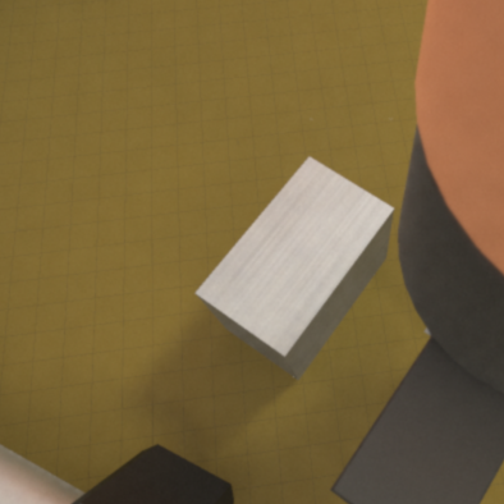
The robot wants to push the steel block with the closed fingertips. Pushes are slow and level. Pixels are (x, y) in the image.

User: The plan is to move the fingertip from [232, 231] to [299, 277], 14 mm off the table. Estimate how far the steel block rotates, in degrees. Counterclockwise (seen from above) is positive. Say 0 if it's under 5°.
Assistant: 0

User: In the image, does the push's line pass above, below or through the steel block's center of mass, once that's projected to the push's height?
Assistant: Through it

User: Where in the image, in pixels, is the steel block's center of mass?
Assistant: [303, 273]

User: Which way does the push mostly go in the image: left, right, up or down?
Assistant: right
